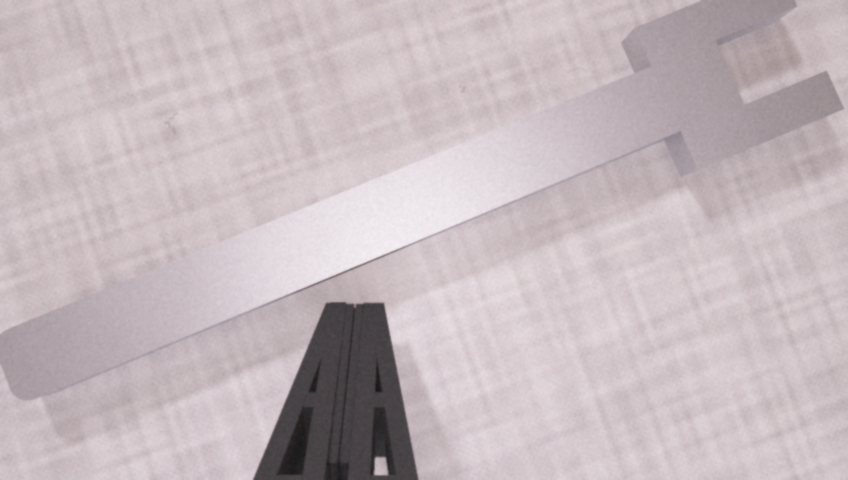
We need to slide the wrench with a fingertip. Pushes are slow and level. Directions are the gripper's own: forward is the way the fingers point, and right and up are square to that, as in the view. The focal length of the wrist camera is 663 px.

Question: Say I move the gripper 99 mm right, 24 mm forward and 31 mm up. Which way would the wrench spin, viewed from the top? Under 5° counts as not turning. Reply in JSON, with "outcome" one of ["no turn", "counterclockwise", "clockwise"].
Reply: {"outcome": "no turn"}
